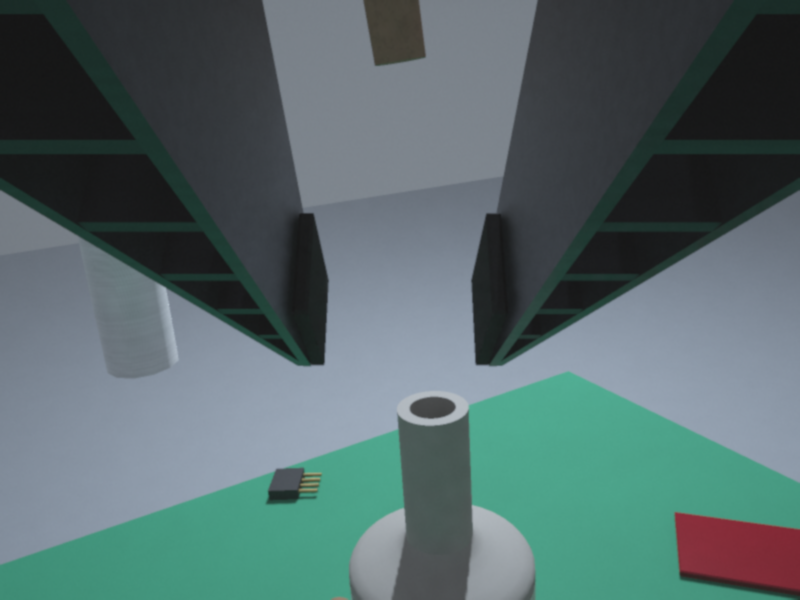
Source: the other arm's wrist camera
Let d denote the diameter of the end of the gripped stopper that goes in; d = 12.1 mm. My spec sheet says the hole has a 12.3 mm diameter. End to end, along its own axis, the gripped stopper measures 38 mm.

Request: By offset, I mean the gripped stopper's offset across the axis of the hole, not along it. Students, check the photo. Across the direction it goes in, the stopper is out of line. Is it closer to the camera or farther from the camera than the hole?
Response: Closer
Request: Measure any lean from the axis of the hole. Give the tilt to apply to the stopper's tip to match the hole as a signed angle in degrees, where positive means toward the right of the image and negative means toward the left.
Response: -5°
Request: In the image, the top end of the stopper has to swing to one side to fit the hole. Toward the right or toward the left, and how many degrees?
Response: Toward the right, 5°
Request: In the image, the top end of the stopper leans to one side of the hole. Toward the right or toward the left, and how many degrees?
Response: Toward the left, 5°
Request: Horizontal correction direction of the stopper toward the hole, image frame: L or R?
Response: R
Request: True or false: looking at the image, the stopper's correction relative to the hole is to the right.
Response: True
